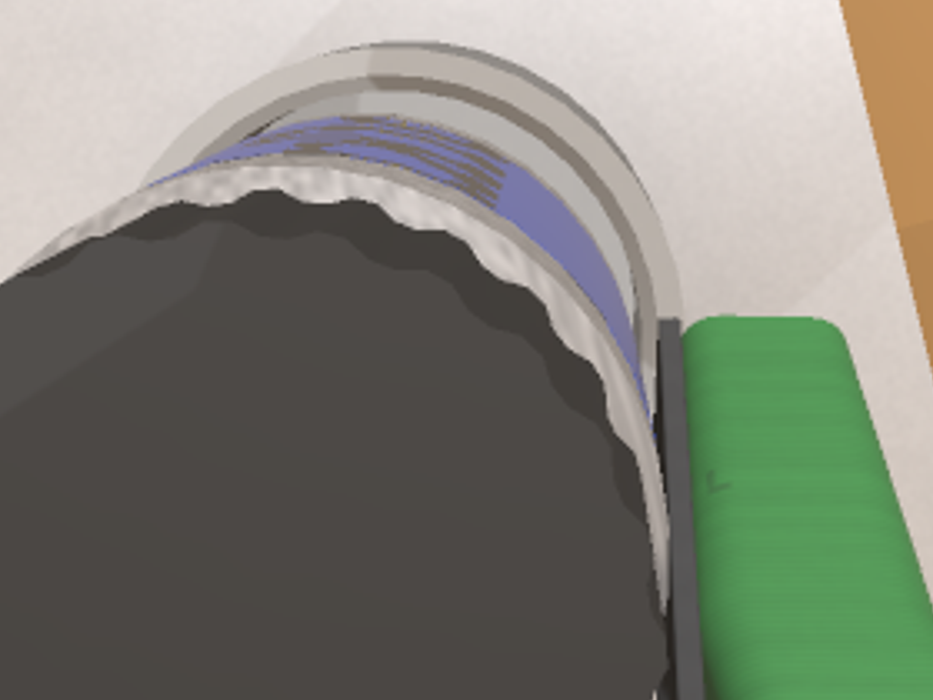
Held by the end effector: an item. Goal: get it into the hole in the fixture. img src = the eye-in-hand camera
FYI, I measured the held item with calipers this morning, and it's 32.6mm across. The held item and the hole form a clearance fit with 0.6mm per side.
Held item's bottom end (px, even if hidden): (369, 376)
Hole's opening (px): (389, 344)
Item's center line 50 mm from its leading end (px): (243, 628)
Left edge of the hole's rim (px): (137, 343)
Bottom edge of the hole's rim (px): (389, 594)
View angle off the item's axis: 12°
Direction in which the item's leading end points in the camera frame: [0.02, -0.03, 1.00]
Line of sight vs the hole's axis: 11°
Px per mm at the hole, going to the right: 15.0
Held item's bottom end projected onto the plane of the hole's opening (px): (385, 344)
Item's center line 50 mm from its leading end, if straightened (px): (249, 628)
